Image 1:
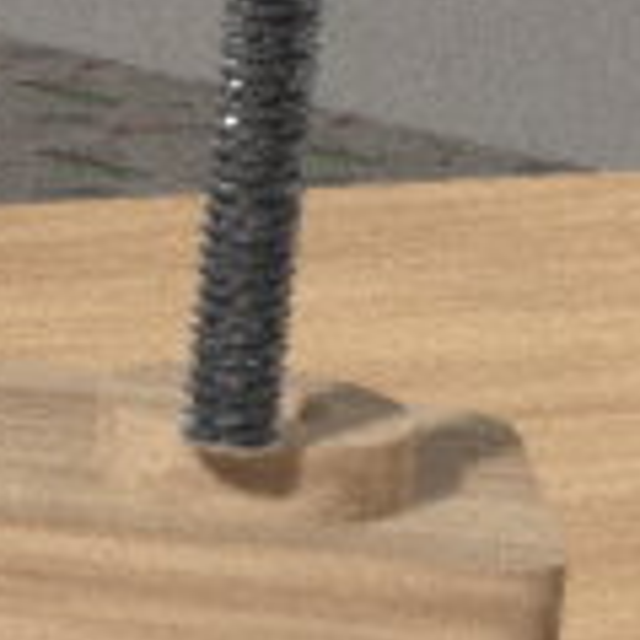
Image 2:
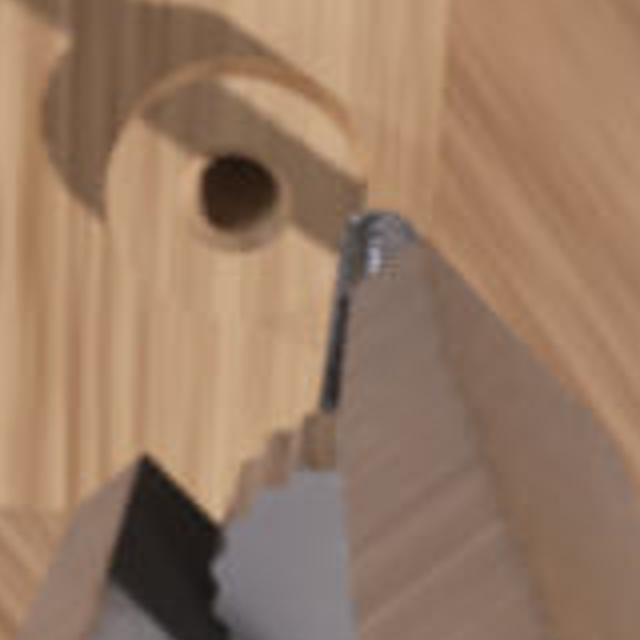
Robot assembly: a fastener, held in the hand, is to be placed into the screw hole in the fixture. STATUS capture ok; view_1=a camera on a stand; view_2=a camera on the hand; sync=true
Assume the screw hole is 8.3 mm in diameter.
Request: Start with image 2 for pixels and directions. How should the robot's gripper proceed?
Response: Move the fastener 14.6 mm left and 1.8 mm toward the camera. Then slide it straight in.
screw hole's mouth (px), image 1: (259, 402)
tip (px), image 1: (228, 443)
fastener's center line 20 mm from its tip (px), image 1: (254, 195)
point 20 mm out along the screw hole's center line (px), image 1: (284, 160)
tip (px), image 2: (380, 244)
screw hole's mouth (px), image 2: (234, 200)
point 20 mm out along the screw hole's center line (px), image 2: (209, 291)
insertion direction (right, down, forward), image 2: [0.03, -0.25, 0.97]
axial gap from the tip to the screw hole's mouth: 0.2 mm
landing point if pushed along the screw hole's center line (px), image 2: (380, 243)
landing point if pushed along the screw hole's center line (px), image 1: (228, 445)
